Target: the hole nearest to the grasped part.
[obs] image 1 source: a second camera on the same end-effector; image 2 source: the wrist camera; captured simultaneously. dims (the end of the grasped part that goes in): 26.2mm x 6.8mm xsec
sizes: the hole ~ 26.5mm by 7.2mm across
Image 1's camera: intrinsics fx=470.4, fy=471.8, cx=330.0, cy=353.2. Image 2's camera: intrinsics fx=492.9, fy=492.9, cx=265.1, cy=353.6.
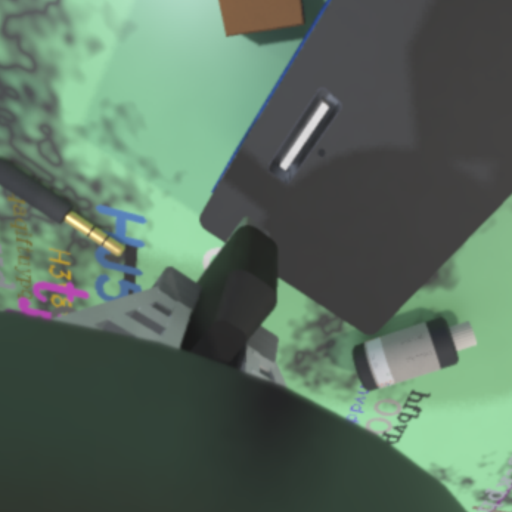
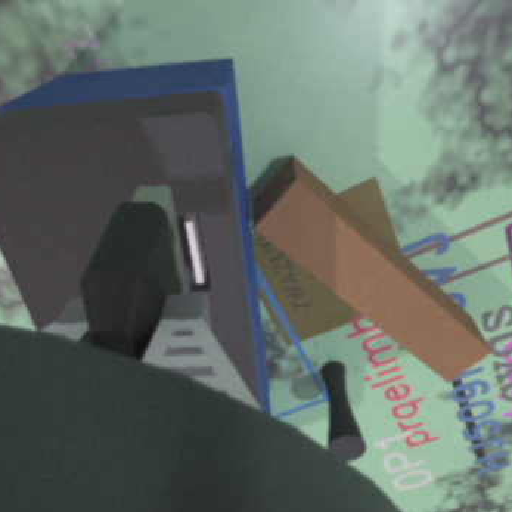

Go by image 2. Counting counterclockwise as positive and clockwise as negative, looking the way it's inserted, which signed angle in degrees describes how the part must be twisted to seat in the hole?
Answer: 3°
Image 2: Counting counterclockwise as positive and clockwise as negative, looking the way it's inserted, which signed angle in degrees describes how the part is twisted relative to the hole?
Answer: -3°
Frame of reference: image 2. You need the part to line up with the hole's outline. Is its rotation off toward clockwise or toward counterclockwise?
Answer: It's off toward clockwise.
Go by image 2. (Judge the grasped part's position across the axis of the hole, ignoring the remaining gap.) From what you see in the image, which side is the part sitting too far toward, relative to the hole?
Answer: The left
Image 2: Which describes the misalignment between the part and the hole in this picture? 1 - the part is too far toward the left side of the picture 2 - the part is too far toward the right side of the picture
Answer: 1
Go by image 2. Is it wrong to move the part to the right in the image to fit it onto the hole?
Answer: No
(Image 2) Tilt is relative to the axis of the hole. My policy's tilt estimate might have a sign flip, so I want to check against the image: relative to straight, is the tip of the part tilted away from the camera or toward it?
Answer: The tip is tilted toward the camera.
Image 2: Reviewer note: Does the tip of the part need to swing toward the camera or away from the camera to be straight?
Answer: The tip needs to swing 4° away from the camera.
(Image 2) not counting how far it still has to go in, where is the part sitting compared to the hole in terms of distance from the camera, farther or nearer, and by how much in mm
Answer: nearer, 24 mm
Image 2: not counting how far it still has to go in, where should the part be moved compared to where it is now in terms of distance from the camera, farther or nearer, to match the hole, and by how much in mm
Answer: farther, 24 mm
